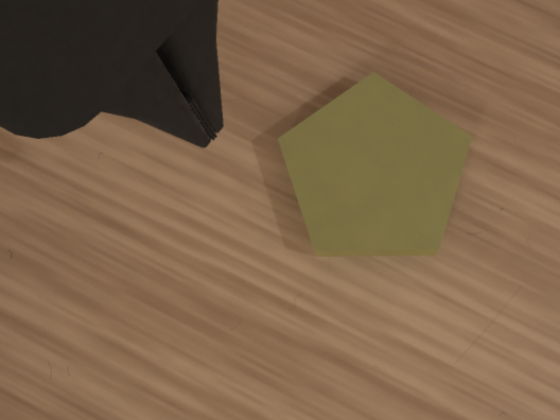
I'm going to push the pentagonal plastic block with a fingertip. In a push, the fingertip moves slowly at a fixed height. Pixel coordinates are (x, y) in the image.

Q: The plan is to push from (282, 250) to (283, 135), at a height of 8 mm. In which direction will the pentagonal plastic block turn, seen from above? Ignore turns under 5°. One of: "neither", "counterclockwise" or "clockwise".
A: clockwise
